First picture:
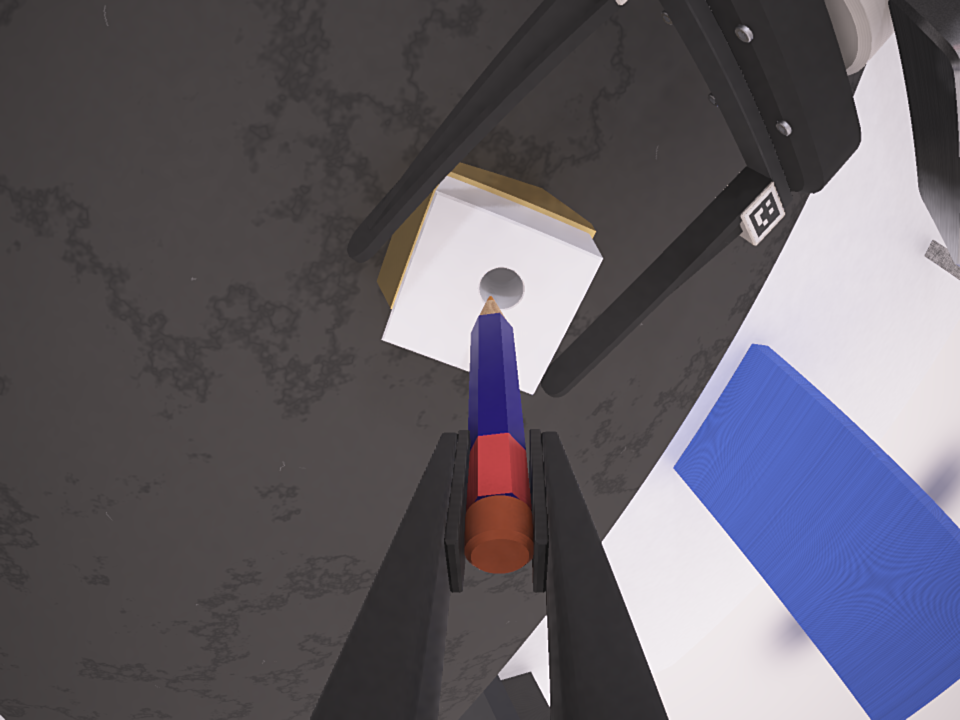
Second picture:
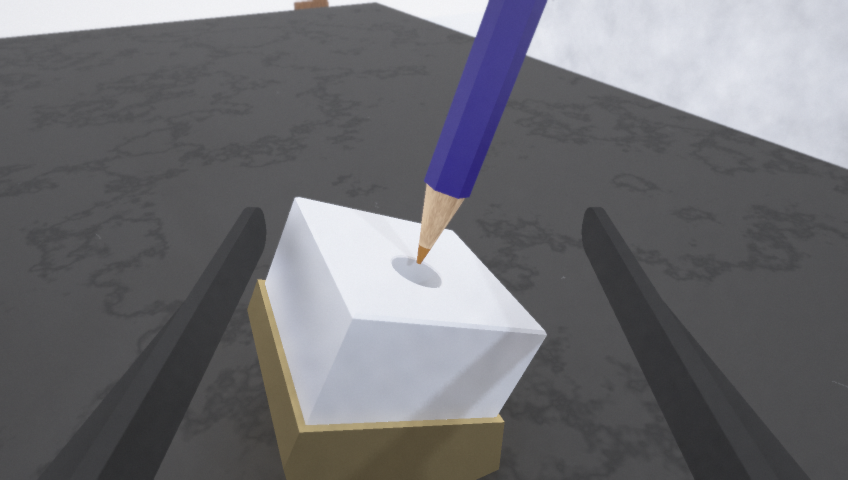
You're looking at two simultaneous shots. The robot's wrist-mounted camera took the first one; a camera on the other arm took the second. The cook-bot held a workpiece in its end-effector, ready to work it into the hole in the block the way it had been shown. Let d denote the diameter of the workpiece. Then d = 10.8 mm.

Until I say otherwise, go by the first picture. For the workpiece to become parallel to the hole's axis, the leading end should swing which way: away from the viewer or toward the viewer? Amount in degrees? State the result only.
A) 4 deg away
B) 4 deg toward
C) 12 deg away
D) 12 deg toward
A

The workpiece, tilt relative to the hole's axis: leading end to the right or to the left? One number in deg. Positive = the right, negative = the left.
-2

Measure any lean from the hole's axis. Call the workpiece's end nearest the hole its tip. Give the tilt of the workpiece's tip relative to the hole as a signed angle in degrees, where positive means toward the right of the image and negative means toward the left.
-2°

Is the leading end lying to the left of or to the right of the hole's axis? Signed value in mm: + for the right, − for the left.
-3

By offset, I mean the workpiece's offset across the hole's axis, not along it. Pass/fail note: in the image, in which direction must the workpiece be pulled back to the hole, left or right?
Right

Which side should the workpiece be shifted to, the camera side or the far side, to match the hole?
The camera side, 3 mm.

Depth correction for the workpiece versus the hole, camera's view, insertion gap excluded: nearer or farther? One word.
nearer

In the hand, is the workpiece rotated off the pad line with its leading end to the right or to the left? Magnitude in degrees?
left, 2 deg
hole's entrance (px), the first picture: [501, 289]
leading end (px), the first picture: [490, 297]
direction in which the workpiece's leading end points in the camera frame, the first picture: [0.00, -0.53, 0.85]
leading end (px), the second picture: [418, 263]
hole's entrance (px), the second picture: [417, 270]
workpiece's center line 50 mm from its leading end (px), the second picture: [499, 49]
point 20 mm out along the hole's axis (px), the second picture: [454, 194]
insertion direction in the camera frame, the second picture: [-0.40, 0.85, 0.35]
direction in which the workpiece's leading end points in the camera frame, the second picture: [-0.33, 0.88, 0.34]
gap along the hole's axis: 0 mm
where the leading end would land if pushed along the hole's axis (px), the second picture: [418, 263]
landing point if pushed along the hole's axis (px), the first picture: [490, 297]
